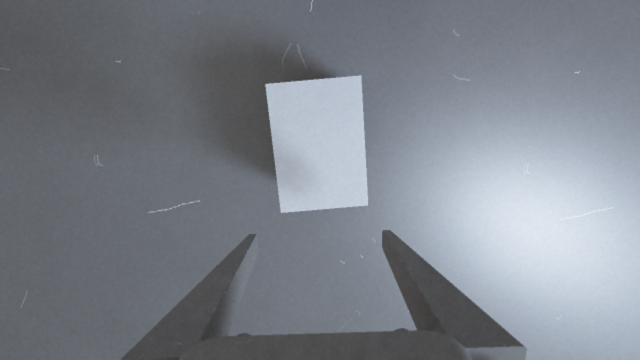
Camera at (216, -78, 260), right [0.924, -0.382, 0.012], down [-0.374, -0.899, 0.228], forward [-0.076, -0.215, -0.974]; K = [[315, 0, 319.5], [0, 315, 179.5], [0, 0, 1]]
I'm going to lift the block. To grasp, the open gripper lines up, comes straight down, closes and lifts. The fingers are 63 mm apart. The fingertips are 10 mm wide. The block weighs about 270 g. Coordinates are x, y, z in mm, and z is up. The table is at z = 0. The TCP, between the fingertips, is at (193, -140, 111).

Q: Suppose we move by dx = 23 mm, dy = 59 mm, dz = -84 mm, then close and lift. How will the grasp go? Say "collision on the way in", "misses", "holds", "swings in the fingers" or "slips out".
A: holds
